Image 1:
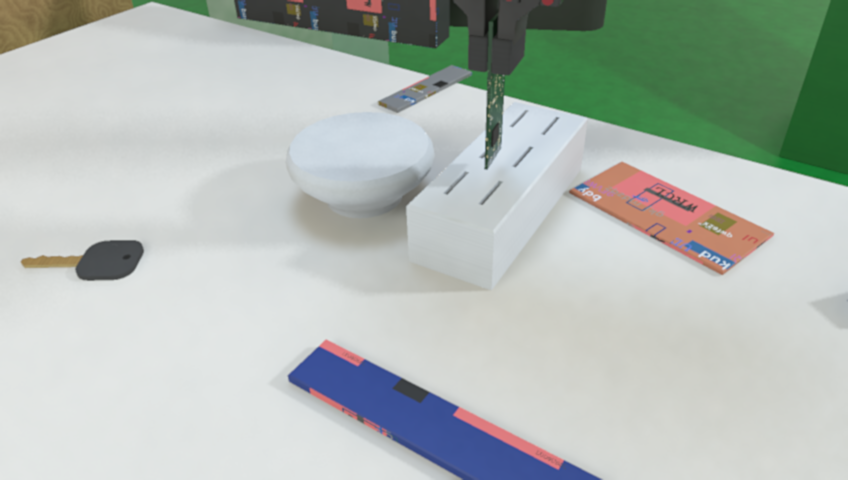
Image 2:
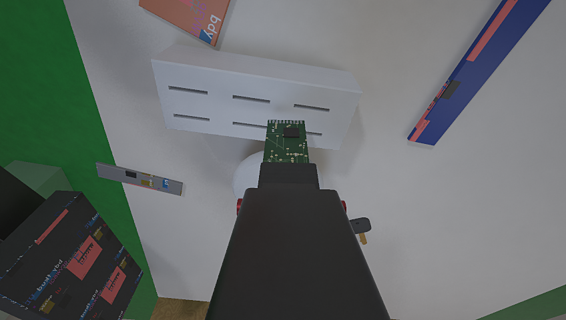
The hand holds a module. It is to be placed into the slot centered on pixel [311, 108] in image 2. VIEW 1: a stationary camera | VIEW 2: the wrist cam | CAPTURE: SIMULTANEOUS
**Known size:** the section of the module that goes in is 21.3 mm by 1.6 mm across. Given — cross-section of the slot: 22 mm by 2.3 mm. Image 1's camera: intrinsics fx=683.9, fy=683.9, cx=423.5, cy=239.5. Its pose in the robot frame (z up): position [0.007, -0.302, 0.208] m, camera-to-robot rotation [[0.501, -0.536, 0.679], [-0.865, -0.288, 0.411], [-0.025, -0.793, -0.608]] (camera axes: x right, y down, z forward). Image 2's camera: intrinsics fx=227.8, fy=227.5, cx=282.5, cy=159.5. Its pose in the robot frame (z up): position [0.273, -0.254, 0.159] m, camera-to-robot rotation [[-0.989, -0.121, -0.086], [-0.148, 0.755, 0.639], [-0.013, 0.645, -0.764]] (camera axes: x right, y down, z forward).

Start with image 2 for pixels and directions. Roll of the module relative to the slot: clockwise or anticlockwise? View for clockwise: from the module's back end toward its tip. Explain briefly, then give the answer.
Across its tip, its midline runs from (268, 120) to (304, 121)
Matched to the slot, that would run from (268, 118) to (304, 123)
So it's rolled about 7° anticlockwise
=> anticlockwise
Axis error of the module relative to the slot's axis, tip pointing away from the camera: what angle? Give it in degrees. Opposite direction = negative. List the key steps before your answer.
Tip at (286, 121)
30 mm back along its center line: (286, 152)
If it were straight, that would be at (286, 152)
The difference has a component of 0.0 px further from the camera
At about 1.62 px/mm, that's 0.0 / 1.62 = 0.0 mm
Its back end leans asin(0.0 / 30) = 0° that way
=> 0
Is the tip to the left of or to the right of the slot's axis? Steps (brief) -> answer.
Tip at (286, 121), slot at (311, 108)
Gap along the axis ≈ 8.5 mm
Pushed straight in, it lands at (286, 113)
Its miss has a component of 26.1 px to the left
Scale that way ≈ 1.65 px/mm
Offset = 26.1 / 1.65 = 15.8 mm
=> left
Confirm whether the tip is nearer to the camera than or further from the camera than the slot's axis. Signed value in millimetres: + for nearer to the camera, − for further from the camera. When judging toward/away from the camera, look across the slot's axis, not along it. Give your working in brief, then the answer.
Image 2: tip at (286, 121), slot at (311, 108)
Image 1: tip at (493, 158), slot at (490, 192)
Let g be the gap along the axis, d the offset away from image 2's camera, and s the offset to the right in image 2
s ≈ -15.8 mm
In image 2 it looks 4.2 mm out along the axis: 0.47 g + 0.88 d + 0.1 s = 4.2
In image 1 it looks 15.9 mm out along the axis: 0.83 g + 0.09 d - 0.54 s = 15.9
Solving: g = 8.7 mm, d = 1.9 mm
=> -1.9
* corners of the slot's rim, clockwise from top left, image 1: (498, 180), (503, 181), (482, 205), (477, 203)
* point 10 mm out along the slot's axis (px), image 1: (491, 174)
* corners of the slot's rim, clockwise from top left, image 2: (294, 103), (330, 108), (329, 112), (293, 107)
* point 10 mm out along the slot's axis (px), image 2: (313, 116)
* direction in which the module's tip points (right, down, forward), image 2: [0.01, -0.65, 0.76]
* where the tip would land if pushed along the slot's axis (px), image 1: (492, 174)
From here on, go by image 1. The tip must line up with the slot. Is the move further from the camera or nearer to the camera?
nearer
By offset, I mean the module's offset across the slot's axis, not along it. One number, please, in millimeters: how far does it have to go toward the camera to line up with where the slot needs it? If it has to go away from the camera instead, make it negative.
+16.0 mm
